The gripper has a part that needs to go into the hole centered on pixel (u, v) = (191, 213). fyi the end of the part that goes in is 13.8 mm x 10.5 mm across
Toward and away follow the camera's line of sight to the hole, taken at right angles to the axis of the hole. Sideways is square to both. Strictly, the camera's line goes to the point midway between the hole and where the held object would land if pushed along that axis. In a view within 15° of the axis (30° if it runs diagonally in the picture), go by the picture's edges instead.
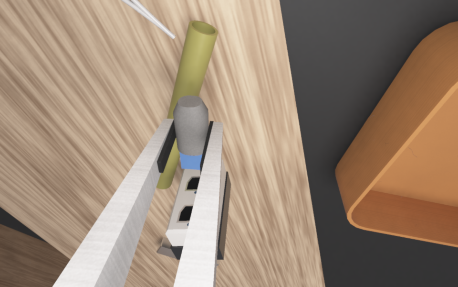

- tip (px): [194, 163]
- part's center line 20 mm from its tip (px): [192, 137]
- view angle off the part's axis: 45 degrees
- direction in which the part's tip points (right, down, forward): [-0.02, 0.76, 0.65]
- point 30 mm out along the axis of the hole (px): [177, 181]
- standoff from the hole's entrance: 30 mm
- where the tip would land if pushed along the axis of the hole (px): [206, 195]
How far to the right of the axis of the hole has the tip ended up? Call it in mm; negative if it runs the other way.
13
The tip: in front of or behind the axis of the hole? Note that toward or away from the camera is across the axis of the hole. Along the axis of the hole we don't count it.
behind
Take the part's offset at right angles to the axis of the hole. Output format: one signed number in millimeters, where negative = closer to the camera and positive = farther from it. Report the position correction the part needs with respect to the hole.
-9
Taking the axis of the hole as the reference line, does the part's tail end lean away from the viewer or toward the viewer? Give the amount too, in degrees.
toward, 4 degrees
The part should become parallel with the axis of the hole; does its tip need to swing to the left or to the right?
right
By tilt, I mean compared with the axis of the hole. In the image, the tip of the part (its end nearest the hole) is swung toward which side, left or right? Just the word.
left
